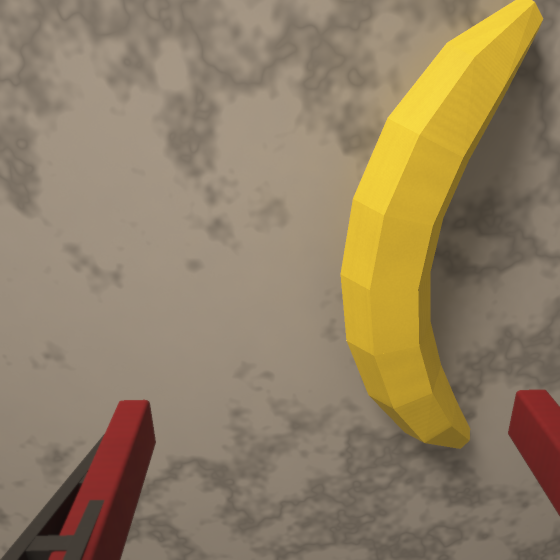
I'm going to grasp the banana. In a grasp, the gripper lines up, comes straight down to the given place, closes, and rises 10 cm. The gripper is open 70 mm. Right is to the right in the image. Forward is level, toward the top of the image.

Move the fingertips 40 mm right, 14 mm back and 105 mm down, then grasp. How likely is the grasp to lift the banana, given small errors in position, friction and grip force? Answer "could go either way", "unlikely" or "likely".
could go either way

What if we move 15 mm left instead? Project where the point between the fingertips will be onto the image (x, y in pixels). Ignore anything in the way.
[255, 417]

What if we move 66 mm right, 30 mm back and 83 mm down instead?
[482, 334]

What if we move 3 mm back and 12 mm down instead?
[324, 392]

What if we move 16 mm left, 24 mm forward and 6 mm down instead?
[249, 291]
